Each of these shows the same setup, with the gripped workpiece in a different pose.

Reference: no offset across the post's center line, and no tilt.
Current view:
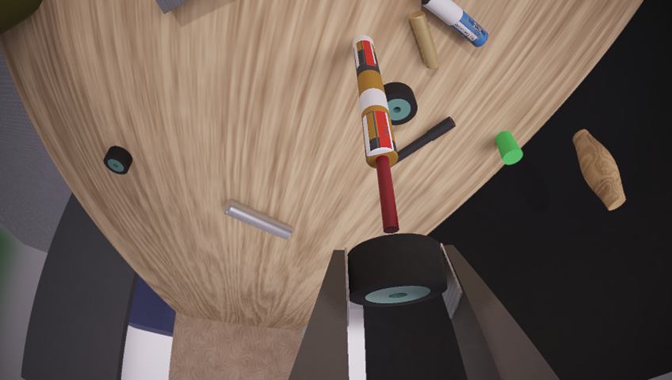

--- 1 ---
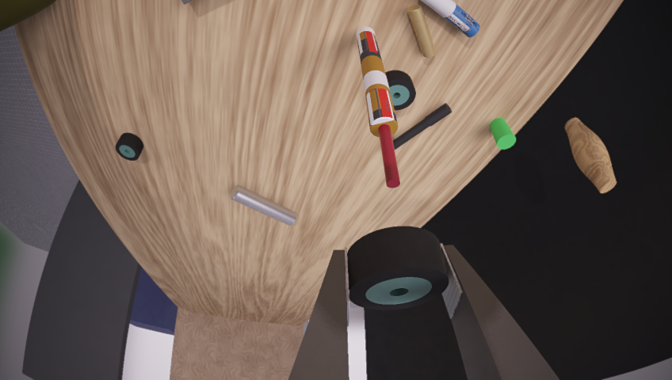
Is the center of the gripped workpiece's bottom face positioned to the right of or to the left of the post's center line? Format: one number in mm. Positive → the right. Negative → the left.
-3
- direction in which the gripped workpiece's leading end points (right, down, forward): [-0.01, -0.72, 0.69]
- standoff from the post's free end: 31 mm

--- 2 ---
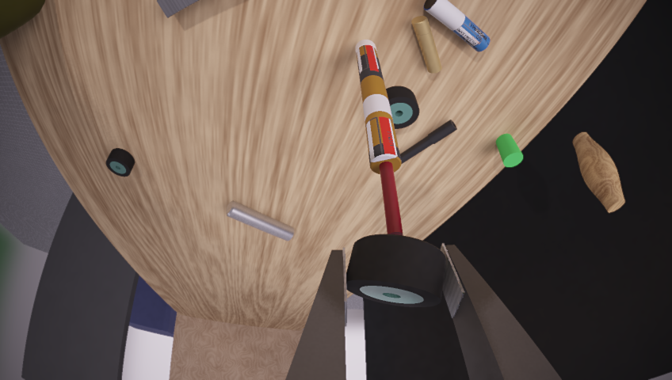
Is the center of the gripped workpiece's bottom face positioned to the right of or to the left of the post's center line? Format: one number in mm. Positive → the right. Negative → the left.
1
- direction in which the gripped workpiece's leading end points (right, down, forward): [0.25, -0.83, 0.50]
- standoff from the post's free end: 8 mm

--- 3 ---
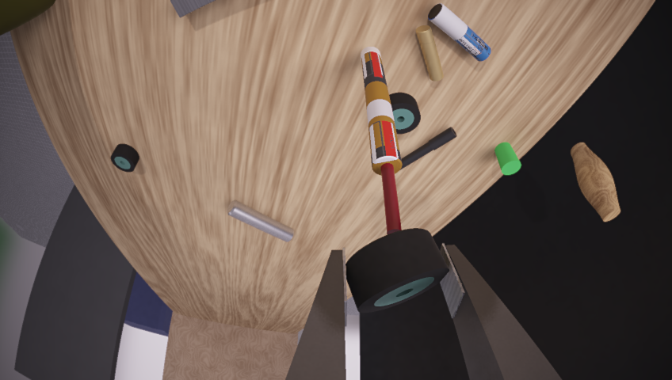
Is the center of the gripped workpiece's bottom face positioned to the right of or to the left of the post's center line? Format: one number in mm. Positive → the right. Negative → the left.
-3
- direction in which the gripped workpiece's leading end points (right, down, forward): [-0.31, -0.76, 0.57]
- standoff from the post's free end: 12 mm

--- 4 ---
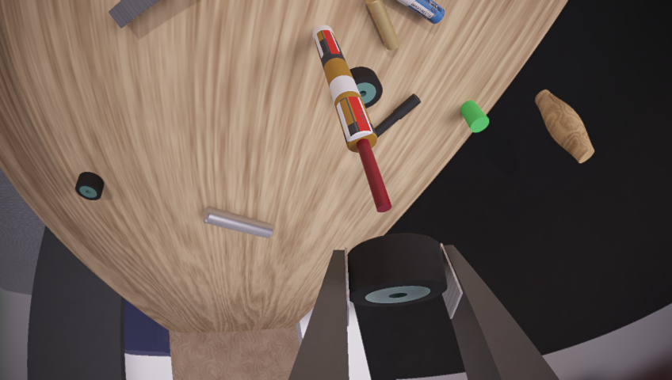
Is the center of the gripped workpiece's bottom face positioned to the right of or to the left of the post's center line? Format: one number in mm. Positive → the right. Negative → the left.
-1
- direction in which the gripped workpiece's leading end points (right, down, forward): [-0.01, -0.82, 0.58]
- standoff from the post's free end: 18 mm

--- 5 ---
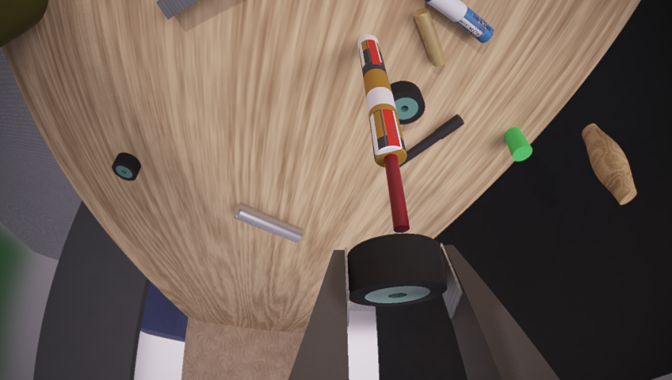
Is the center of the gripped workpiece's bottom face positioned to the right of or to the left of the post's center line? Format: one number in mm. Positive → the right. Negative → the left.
-4
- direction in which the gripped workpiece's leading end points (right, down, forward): [0.01, -0.82, 0.57]
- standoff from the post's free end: 8 mm

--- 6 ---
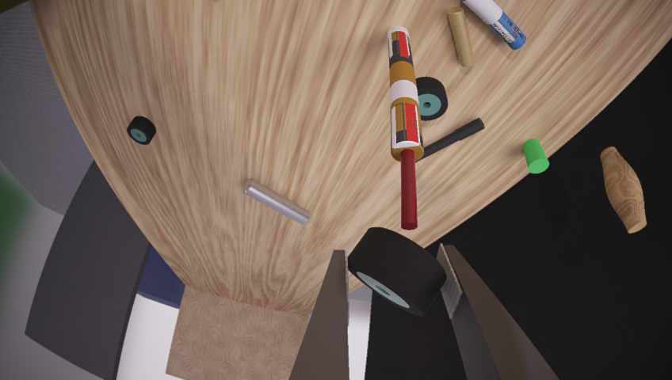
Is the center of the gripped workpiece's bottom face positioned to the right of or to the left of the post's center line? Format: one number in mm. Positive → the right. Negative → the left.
-1
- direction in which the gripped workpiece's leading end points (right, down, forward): [0.60, -0.74, 0.31]
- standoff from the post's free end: 9 mm

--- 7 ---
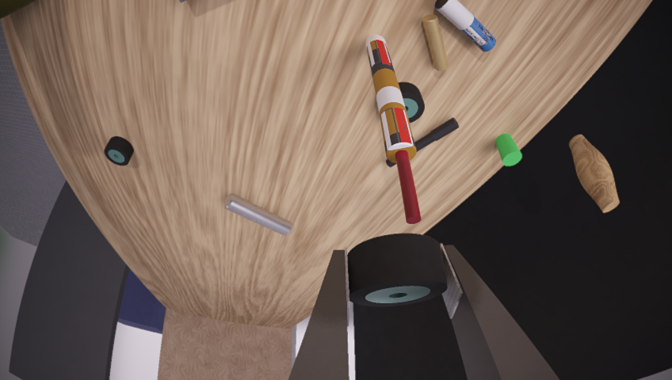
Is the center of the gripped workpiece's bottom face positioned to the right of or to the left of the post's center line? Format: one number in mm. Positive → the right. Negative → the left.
-9
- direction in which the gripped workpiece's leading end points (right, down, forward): [-0.01, -0.82, 0.58]
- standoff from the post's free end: 14 mm
